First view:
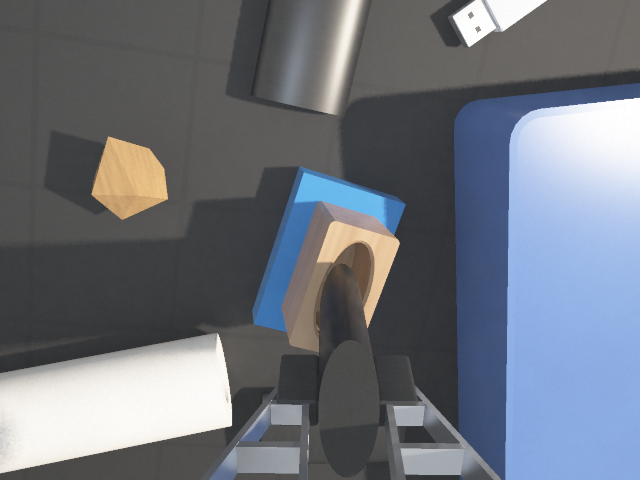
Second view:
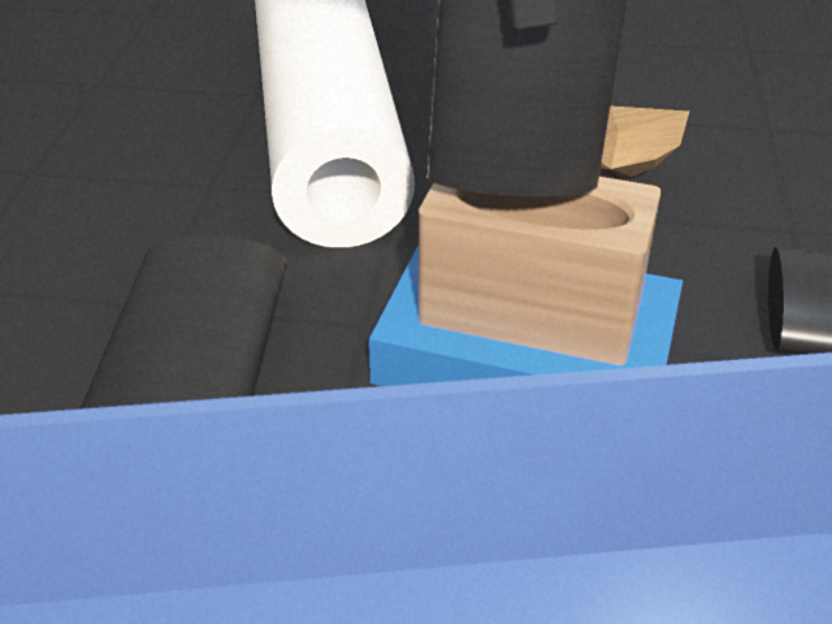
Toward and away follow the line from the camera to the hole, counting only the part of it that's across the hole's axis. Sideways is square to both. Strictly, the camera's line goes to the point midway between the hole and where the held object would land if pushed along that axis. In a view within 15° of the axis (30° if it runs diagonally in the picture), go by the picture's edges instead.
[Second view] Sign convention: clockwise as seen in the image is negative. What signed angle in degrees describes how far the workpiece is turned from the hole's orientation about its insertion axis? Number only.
18

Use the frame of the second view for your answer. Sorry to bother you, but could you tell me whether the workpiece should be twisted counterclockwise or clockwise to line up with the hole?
Clockwise

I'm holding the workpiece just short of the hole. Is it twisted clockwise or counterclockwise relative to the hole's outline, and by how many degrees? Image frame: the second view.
Counterclockwise, 18 degrees.

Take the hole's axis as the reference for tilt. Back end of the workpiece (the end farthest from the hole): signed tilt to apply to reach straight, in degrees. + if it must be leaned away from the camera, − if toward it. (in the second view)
-10°

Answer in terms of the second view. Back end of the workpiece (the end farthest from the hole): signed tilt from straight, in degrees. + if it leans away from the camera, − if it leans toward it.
10°

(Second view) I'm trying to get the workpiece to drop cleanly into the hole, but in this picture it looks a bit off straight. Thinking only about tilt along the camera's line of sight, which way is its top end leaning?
Away from the camera

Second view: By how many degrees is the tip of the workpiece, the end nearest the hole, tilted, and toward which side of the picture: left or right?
2° to the left

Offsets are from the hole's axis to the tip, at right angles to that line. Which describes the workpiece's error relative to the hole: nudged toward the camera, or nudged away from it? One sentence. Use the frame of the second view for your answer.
It's nudged away from the camera.

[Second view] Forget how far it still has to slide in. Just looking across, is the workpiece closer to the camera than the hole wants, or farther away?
farther away

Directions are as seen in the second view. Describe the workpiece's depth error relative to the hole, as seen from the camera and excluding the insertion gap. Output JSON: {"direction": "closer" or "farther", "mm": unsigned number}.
{"direction": "farther", "mm": 0.7}

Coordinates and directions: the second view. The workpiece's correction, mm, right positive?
5.7 mm

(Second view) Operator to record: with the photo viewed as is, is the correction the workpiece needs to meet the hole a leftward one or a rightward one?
Rightward
